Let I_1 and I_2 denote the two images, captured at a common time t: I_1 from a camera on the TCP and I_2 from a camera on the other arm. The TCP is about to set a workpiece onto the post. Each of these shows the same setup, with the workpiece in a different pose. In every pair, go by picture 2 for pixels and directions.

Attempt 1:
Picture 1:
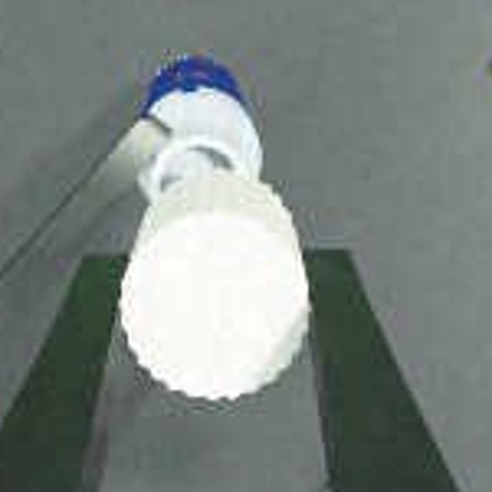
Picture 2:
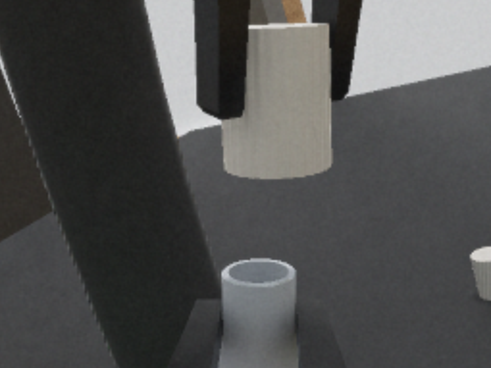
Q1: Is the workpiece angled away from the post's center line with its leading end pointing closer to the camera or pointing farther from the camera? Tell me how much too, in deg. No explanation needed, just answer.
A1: farther, 1.5 degrees

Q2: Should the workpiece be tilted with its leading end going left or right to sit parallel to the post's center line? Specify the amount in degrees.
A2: left, 1.7 degrees

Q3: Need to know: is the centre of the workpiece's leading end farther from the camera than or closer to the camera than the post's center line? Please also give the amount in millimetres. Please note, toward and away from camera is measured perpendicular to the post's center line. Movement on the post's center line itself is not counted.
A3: closer, 2 mm

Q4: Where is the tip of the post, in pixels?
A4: [258, 271]

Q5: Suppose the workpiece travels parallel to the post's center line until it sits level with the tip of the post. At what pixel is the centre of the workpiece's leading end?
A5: [278, 273]

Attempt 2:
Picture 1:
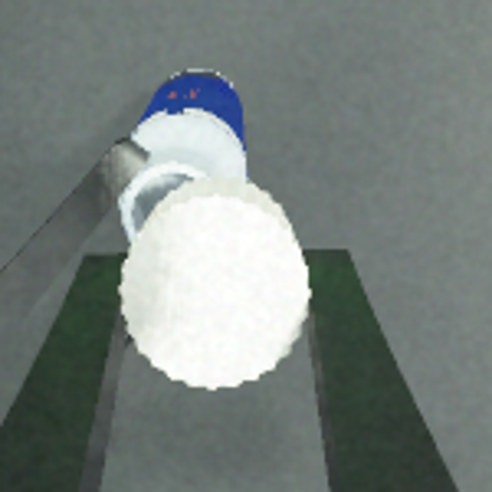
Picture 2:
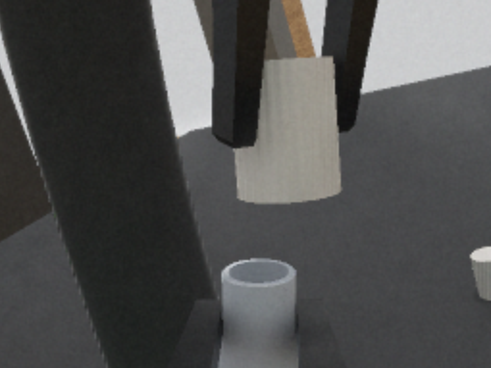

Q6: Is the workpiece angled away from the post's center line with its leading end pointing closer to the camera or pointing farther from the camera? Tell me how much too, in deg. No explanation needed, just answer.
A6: closer, 4.6 degrees

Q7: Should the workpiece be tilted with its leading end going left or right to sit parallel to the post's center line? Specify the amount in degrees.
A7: left, 3.7 degrees

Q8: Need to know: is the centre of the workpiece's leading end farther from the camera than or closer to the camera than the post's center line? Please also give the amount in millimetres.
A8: farther, 3 mm

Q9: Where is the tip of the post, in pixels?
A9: [258, 271]

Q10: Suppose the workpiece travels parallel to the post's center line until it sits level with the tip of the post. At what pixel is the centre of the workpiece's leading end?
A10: [289, 266]

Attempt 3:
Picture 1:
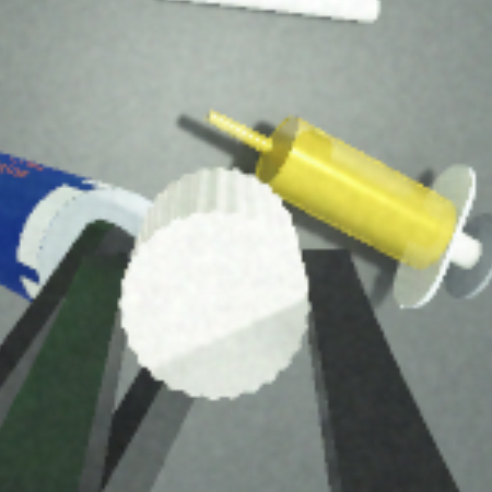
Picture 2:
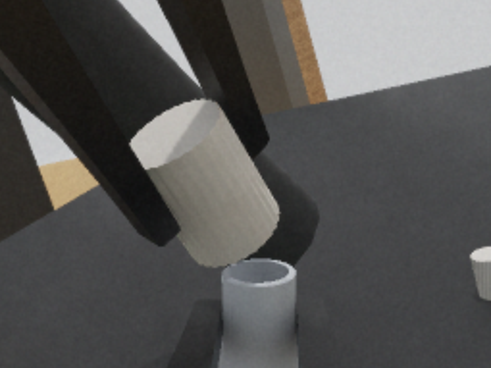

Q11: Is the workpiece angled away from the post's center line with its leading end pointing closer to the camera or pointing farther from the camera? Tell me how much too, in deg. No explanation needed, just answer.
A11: farther, 22.1 degrees

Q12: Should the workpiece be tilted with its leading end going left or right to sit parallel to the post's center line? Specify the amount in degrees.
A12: left, 25.4 degrees

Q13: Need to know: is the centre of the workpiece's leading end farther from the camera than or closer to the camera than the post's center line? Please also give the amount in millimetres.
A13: farther, 7 mm

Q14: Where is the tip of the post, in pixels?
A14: [258, 271]

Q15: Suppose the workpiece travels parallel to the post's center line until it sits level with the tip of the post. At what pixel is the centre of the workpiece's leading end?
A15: [235, 260]

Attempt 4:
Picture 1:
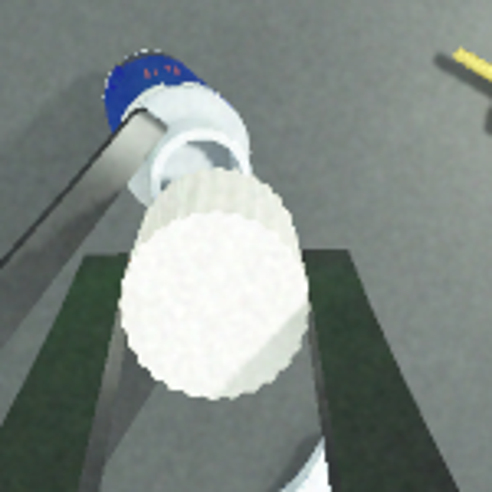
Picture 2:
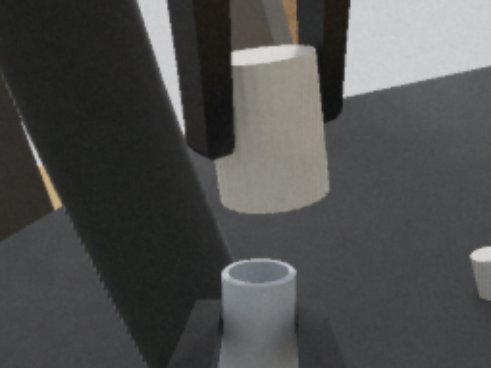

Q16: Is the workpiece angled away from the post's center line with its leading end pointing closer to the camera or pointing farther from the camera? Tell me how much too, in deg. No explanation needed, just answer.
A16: farther, 5.2 degrees

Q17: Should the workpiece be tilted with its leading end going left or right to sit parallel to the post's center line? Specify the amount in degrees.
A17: left, 6.3 degrees

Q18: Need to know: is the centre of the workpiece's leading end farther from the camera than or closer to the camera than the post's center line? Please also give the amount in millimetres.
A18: closer, 5 mm

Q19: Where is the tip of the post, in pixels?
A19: [258, 271]

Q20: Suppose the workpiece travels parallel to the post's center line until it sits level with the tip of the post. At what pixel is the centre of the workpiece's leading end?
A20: [275, 279]
